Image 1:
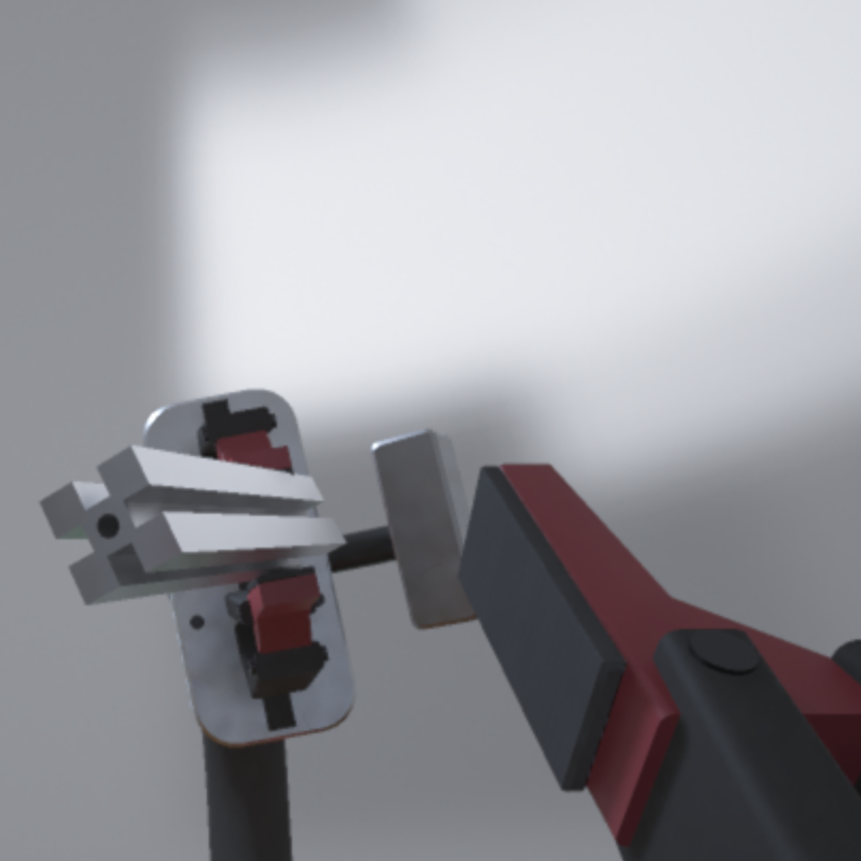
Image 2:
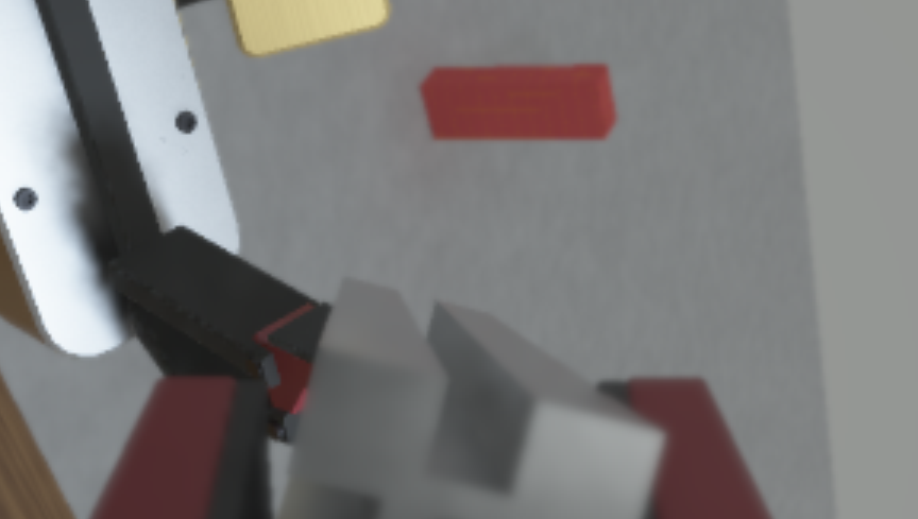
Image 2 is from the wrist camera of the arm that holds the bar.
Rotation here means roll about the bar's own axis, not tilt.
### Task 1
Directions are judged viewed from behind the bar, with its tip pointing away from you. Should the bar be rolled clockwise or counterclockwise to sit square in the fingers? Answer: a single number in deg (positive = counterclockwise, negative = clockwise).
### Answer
14

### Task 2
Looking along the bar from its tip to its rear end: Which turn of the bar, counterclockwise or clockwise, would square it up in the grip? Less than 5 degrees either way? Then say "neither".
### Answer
clockwise

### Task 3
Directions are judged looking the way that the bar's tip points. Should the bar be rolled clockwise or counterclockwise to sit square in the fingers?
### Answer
counterclockwise

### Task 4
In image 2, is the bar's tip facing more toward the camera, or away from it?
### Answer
away
